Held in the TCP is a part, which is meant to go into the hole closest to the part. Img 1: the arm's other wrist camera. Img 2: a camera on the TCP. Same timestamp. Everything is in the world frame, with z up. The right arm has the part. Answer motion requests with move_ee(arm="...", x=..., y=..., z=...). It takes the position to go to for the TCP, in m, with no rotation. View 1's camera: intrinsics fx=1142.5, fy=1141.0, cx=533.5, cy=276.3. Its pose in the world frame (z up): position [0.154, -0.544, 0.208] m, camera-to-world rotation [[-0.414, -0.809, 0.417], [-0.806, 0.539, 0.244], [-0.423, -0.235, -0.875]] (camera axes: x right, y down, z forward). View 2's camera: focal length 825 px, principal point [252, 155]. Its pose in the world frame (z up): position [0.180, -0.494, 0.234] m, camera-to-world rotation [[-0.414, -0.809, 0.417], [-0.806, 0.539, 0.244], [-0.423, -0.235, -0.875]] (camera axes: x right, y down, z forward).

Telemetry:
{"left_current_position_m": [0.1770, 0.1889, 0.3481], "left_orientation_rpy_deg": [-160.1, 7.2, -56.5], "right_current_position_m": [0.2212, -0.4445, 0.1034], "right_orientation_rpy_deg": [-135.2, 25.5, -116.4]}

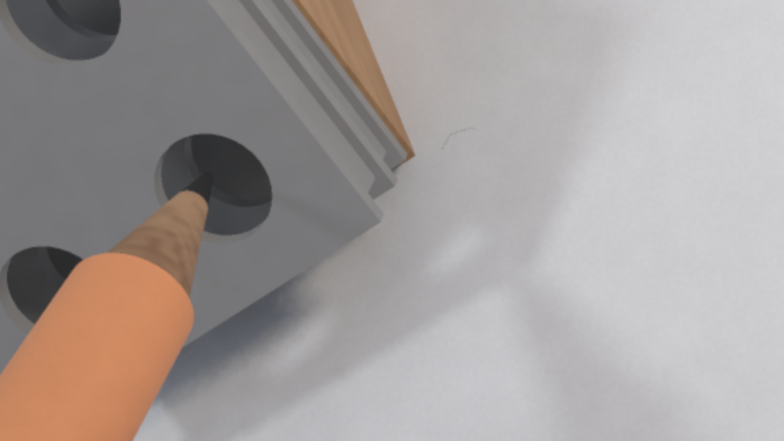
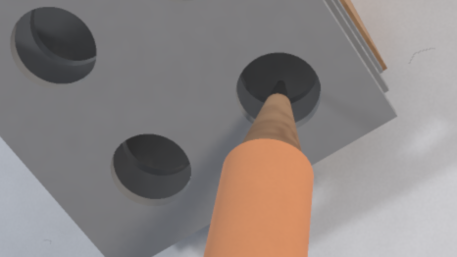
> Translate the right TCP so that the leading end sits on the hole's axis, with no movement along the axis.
move_ee(arm="right", x=0.2194, y=-0.4419, z=0.1014)
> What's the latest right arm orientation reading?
[-135.2, 25.5, -116.4]
